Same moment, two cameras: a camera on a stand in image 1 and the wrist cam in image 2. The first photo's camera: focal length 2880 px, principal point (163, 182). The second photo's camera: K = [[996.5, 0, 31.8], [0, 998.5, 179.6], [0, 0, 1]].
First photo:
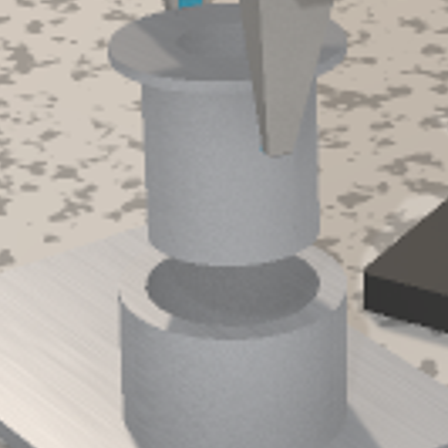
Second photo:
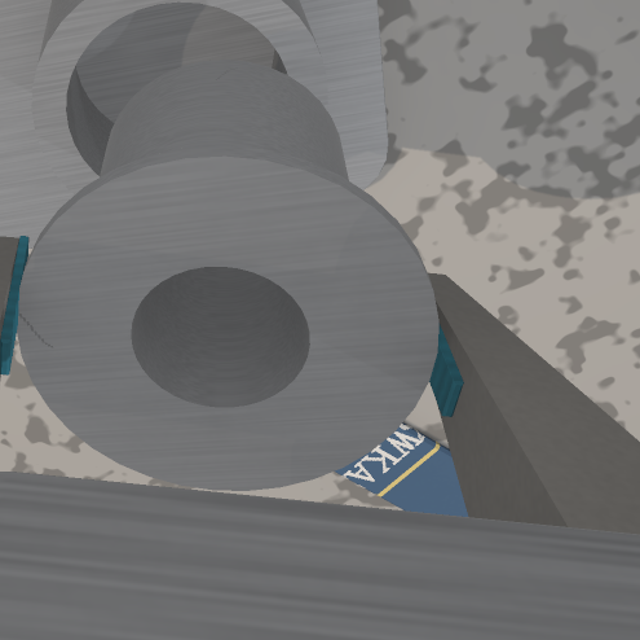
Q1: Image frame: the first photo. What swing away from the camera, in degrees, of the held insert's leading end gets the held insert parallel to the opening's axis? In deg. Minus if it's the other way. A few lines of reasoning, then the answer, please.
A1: Leading end at (233, 231)
30 mm back along its center line: (227, 62)
If it were straight, that would be at (231, 67)
The difference has a component of 5.7 px farther from the camera
At about 2.5 px/mm, that's 5.7 / 2.5 = 2.3 mm
Its back end leans asin(2.3 / 30) = 4° that way, so its leading end points closer to the camera
=> 4

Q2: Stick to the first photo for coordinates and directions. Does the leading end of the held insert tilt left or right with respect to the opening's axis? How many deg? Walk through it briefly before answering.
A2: Leading end at (233, 231)
30 mm back along its center line: (227, 62)
If it were straight, that would be at (231, 67)
The difference has a component of 3.1 px left
At about 6.14 px/mm, that's 3.1 / 6.14 = 0.5 mm
Its back end leans asin(0.5 / 30) = 1° that way, so its leading end points right
=> 1 deg right

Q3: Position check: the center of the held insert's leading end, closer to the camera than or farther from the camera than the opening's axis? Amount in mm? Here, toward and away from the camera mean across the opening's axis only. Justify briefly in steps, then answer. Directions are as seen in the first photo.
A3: The first photo: leading end at (233, 231), opening at (232, 283)
The second photo: leading end at (221, 168), opening at (177, 108)
Let g be the gap along the axis, d the offset away from the first photo's camera, and s the offset to the right in the first photo
s ≈ 0.3 mm
In the first photo it looks 8.7 mm out along the axis: 0.88 g + 0.47 d = 8.7
In the second photo it looks 4.9 mm across the axis (right is positive): -0.87 d + 0.49 s = 4.9
Solving: g = 12.8 mm, d = -5.5 mm
=> 5.5 mm closer
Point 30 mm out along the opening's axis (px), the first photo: (229, 124)
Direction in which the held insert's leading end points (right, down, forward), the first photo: [0.04, 0.93, 0.37]
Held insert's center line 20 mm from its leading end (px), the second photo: (220, 258)
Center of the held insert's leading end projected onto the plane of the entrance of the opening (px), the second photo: (215, 121)
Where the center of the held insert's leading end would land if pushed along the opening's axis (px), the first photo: (234, 298)

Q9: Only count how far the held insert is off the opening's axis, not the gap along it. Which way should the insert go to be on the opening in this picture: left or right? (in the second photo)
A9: left

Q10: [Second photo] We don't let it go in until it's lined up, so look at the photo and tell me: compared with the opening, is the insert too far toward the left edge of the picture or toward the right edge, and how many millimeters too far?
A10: Toward the right edge, 4.8 mm
